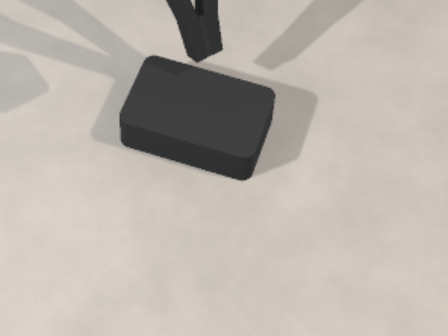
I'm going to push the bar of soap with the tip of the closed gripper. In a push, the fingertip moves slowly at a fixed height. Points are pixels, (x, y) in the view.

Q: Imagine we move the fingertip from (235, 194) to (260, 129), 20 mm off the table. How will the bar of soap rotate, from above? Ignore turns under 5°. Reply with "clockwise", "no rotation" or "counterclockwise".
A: counterclockwise
